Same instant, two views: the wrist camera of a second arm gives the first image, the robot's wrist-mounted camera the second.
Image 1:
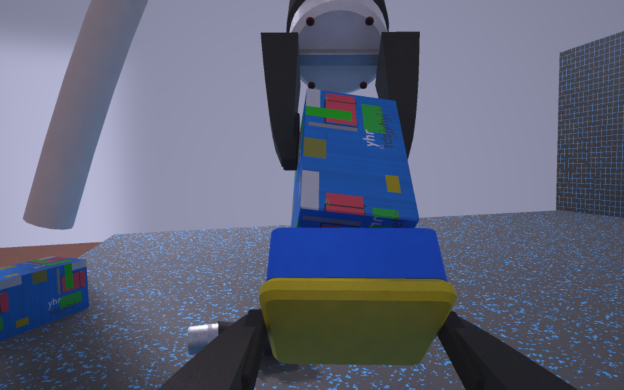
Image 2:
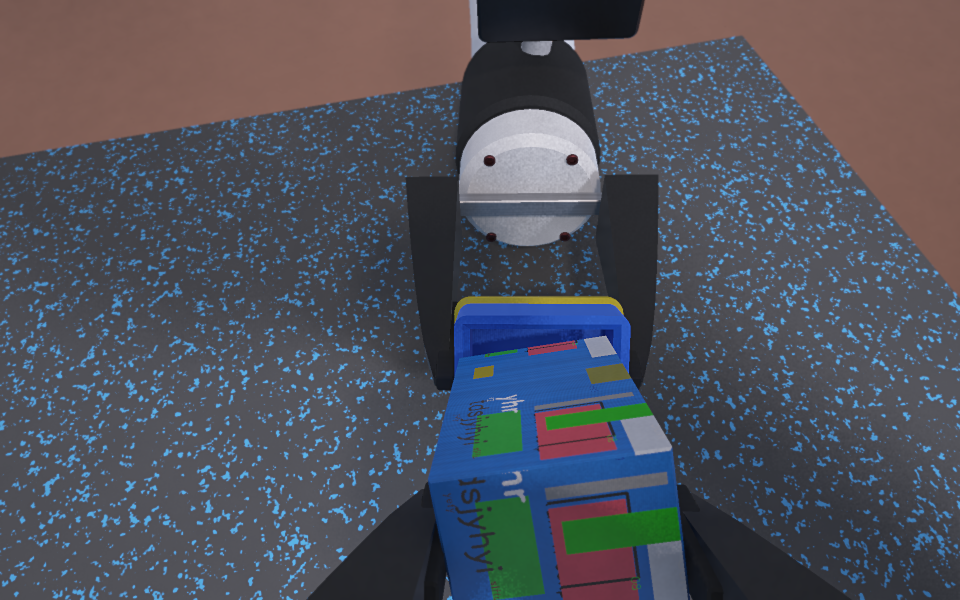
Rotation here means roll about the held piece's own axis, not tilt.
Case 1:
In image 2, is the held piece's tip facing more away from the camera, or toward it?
away
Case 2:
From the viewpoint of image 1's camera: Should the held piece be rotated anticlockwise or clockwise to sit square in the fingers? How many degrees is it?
anticlockwise, 9°
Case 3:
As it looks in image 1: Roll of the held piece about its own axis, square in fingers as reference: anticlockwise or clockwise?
clockwise
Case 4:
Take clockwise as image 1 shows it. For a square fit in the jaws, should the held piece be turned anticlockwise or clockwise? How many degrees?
anticlockwise, 9°
